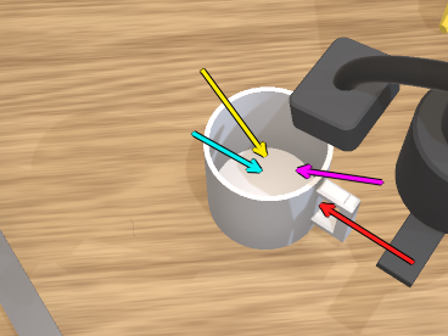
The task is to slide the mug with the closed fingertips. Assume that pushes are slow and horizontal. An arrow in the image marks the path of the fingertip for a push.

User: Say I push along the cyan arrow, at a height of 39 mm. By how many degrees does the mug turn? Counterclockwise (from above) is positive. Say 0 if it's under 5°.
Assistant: 0
